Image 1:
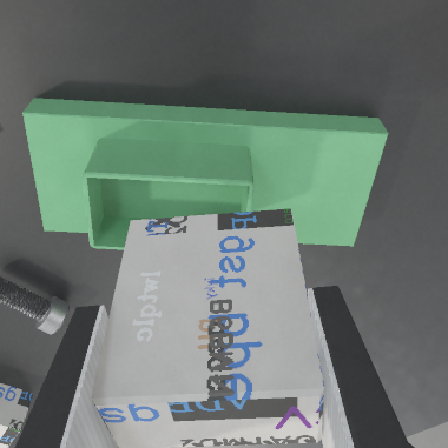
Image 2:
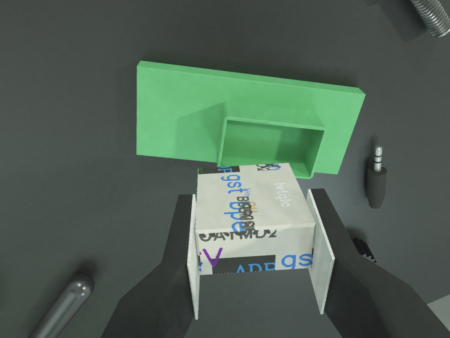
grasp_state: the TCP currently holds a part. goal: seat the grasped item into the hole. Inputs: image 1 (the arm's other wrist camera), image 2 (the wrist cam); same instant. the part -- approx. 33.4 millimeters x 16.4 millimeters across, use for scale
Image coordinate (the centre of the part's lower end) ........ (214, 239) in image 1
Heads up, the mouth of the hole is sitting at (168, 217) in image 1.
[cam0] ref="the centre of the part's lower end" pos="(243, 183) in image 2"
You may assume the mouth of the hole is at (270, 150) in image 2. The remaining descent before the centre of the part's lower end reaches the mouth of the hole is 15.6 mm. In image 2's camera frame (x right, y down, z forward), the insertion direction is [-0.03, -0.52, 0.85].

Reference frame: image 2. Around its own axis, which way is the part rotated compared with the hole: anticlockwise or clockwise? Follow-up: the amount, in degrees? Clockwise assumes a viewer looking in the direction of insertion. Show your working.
Across its leading end, its midline runs from (201, 186) to (285, 181)
Matched to the hole, that would run from (201, 179) to (284, 187)
So it's rolled about 10° anticlockwise
So: 10° anticlockwise

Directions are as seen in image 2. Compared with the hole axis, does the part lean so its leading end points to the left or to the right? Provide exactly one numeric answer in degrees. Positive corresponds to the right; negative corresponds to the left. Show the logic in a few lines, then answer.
Leading end at (243, 183)
30 mm back along its center line: (252, 233)
If it were straight, that would be at (251, 238)
The difference has a component of 2.7 px to the right
At about 3.27 px/mm, that's 2.7 / 3.27 = 0.8 mm
Its back end leans asin(0.8 / 30) = 2° that way, so its leading end points to the left
So: -2

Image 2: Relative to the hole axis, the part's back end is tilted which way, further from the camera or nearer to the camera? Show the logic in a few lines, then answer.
Leading end at (243, 183)
30 mm back along its center line: (252, 233)
If it were straight, that would be at (251, 238)
The difference has a component of 4.8 px nearer to the camera
At about 2.46 px/mm, that's 4.8 / 2.46 = 2.0 mm
Its back end leans asin(2.0 / 30) = 4° that way, so its leading end points further from the camera
So: Nearer

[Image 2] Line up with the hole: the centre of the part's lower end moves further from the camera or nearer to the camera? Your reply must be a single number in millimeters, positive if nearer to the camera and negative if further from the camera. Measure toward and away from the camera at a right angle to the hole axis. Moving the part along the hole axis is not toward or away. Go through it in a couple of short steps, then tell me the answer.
Image 2: leading end at (243, 183), hole at (270, 150)
Image 1: leading end at (214, 239), hole at (168, 217)
Let g be the gap along the axis, d the offset away from image 2's camera, and s the offset to the right in image 2
s ≈ -13.3 mm
In image 2 it looks 9.2 mm out along the axis: 0.5 g + 0.86 d + 0.08 s = 9.2
In image 1 it looks 3.5 mm out along the axis: 0.64 g - 0.69 d + 0.34 s = 3.5
Solving: g = 15.6 mm, d = 2.9 mm
So: 2.9

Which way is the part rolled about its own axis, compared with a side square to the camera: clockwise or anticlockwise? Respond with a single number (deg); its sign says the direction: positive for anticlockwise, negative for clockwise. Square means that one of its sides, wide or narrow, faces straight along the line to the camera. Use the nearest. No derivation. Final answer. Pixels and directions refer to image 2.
-8
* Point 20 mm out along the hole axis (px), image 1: (160, 276)
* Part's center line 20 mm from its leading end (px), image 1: (213, 319)
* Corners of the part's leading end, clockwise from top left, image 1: (135, 220), (287, 208), (288, 257), (149, 266)
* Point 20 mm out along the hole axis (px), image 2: (278, 176)
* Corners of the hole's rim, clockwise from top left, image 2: (227, 119), (324, 130), (310, 177), (219, 168)
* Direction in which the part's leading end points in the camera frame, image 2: [-0.05, -0.46, 0.89]
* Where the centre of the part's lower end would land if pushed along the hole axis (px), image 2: (240, 162)
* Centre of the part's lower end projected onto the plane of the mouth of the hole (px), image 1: (214, 196)
